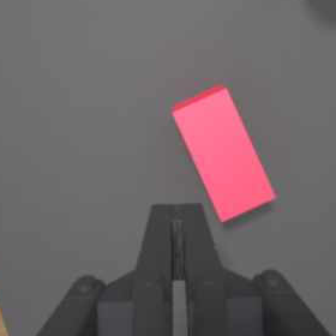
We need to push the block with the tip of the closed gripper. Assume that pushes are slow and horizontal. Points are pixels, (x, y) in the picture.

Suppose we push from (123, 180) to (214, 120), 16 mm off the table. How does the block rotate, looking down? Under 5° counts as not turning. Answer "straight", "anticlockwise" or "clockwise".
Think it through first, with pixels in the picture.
In the picture, it goes mostly right.
The center of mass is at (220, 149).
The push's line passes above the center of mass.
Pushing right, above the center of mass, turns it clockwise.
Answer: clockwise
